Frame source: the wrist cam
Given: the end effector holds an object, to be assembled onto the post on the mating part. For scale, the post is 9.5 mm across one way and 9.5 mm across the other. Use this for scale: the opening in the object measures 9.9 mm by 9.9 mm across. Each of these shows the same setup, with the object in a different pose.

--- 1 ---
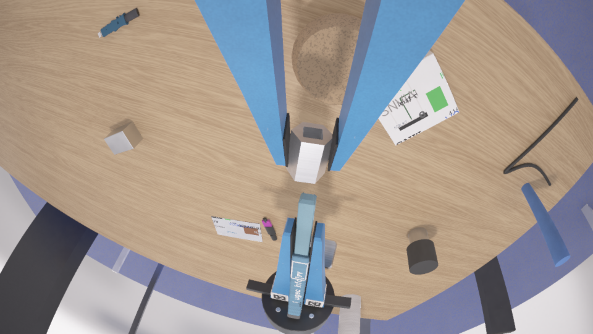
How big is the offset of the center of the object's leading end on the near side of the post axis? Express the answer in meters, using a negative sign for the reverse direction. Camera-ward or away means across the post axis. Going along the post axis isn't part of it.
-0.0041
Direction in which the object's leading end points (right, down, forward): [-0.13, 0.75, 0.65]

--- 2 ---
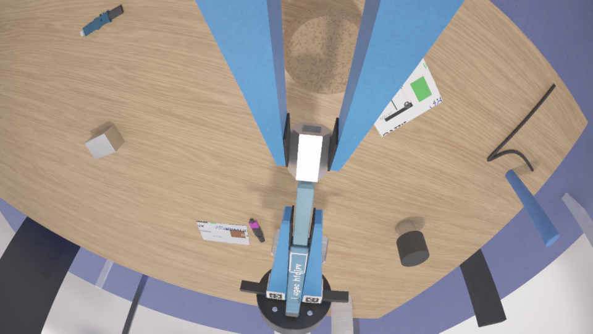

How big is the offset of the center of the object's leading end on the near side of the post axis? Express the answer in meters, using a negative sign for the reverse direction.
0.0000
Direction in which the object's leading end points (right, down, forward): [-0.06, 0.87, 0.48]

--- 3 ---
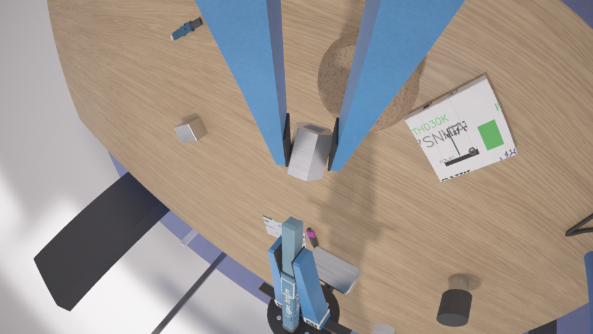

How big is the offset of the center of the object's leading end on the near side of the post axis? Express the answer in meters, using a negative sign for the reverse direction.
-0.0105
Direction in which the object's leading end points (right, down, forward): [-0.21, 0.89, 0.41]

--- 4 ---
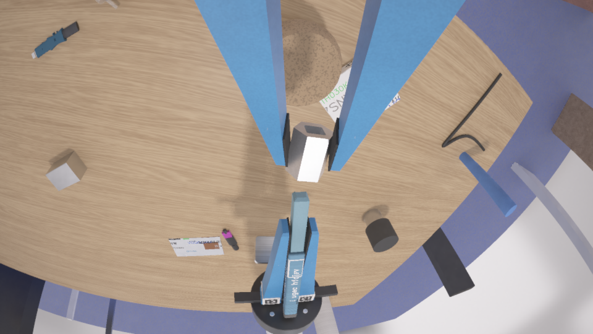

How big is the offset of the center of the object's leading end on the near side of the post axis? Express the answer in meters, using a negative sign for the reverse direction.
0.0046
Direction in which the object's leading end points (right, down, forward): [-0.19, 0.84, 0.52]

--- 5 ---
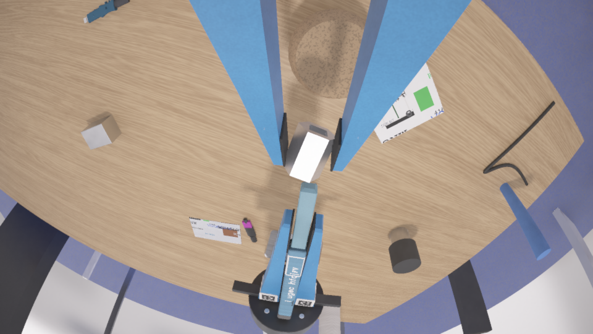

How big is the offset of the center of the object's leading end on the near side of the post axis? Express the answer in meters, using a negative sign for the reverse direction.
-0.0014
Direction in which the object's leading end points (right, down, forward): [-0.35, 0.83, 0.44]

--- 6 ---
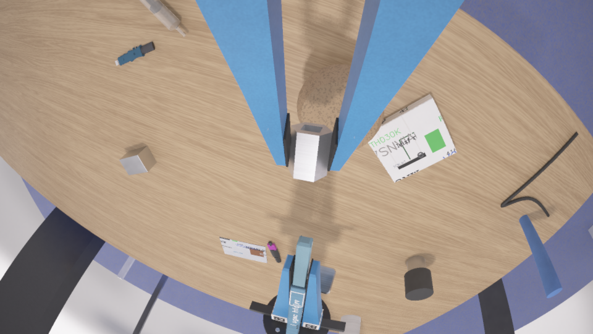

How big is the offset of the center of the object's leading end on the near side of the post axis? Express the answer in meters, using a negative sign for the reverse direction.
-0.0004
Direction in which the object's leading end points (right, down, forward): [-0.08, 0.88, 0.46]

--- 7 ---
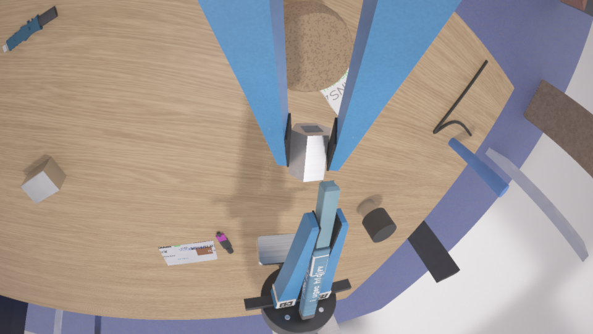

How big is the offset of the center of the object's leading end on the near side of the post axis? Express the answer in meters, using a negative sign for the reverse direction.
-0.0010
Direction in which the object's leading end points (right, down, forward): [-0.06, 0.87, 0.48]

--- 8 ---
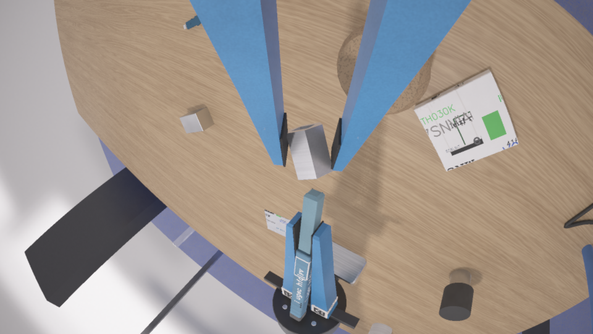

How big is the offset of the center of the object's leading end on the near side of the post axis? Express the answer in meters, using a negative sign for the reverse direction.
0.0023
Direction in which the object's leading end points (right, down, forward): [0.25, 0.93, 0.28]
